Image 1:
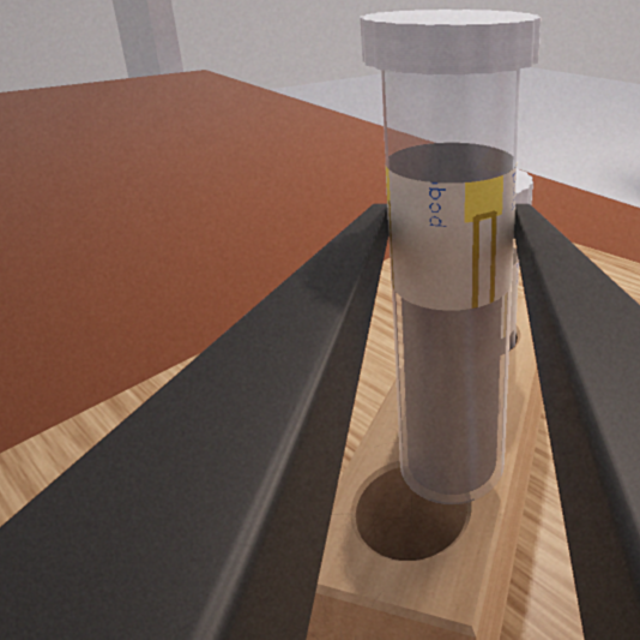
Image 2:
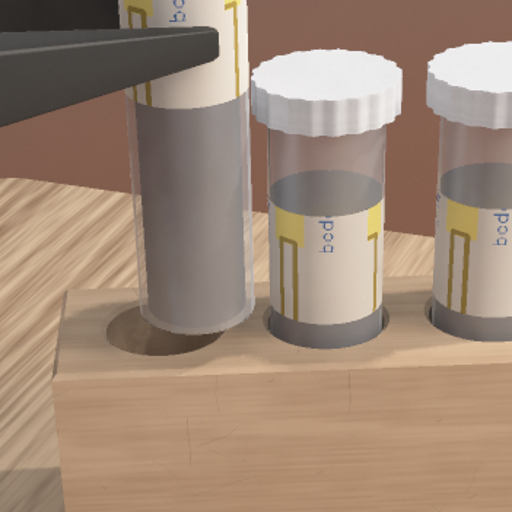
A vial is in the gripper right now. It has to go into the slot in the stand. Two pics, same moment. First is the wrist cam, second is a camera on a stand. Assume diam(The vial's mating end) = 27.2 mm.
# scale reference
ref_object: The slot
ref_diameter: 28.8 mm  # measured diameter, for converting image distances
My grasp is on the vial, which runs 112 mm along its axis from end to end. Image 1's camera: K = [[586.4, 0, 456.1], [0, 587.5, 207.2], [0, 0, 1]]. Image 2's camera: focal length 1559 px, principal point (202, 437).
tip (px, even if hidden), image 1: (452, 463)
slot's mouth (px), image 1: (411, 505)
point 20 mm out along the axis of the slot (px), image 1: (409, 446)
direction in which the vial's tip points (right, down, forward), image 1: [0.00, 0.92, 0.38]
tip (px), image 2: (197, 309)
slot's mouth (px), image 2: (164, 324)
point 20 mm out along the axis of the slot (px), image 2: (159, 251)
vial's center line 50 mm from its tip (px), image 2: (187, 109)
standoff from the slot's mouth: 0.83 cm
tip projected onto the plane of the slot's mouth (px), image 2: (198, 340)
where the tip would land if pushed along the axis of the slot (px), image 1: (452, 486)
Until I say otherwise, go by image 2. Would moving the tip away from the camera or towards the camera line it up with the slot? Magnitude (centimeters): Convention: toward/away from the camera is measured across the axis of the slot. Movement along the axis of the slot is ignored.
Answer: away, 0.89 cm
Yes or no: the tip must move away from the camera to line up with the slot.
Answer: yes
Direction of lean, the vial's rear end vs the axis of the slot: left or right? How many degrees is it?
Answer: 0 degrees
